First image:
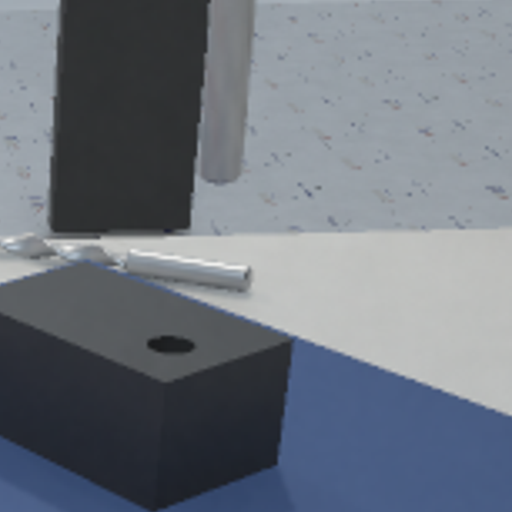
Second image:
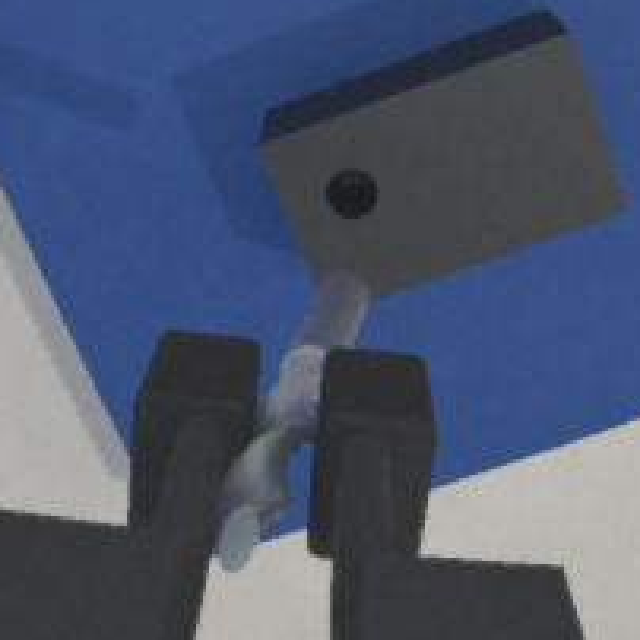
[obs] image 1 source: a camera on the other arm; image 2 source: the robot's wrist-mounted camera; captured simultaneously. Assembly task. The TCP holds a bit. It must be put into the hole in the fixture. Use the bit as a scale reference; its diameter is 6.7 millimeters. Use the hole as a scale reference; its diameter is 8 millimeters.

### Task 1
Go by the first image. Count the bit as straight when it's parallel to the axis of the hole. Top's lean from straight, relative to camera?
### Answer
8° toward the camera.

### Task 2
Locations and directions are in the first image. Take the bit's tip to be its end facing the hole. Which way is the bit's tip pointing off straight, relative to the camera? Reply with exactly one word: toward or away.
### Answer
away

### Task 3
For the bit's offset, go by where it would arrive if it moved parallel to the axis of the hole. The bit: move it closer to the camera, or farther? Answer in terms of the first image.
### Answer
Closer

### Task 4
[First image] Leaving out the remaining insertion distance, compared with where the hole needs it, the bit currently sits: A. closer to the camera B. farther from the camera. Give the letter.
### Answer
B

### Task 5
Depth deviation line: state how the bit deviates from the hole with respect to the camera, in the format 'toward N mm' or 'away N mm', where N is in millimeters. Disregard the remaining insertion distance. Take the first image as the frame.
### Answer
away 2 mm

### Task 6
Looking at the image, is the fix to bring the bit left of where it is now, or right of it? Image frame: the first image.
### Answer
The fix is to bring it left.
